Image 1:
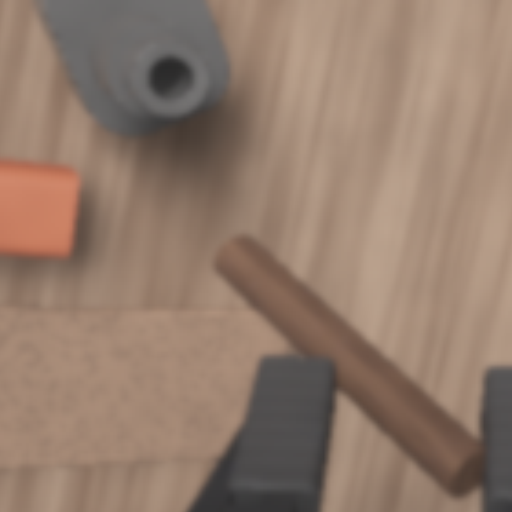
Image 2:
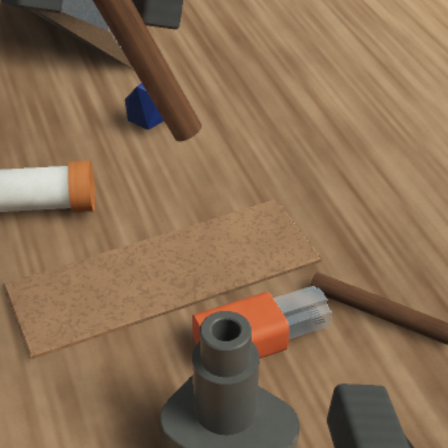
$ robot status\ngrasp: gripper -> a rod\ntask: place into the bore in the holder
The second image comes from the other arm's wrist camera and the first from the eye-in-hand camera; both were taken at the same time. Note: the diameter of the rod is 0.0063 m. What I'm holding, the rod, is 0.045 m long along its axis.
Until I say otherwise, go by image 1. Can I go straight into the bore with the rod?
Not yet. Swing the rod's back end 17 degrees to the left and 19 degrees toward the top of the picture, pivoting on its tip. Move the rod 2 mm to the right and 17 mm toward the top of the picture. Then guide it straight in.
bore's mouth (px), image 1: (171, 79)
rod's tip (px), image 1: (235, 256)
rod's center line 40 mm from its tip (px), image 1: (439, 445)
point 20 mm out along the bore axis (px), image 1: (201, 96)
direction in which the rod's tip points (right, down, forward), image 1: [-0.69, -0.49, 0.54]
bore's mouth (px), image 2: (225, 329)
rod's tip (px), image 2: (188, 131)
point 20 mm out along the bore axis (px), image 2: (225, 267)
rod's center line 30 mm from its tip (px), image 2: (114, 4)
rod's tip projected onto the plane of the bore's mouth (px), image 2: (194, 282)
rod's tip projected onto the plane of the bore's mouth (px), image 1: (164, 185)
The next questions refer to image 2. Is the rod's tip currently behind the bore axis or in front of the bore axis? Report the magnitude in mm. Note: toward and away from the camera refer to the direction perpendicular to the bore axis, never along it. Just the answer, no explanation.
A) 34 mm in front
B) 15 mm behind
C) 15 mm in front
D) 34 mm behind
B
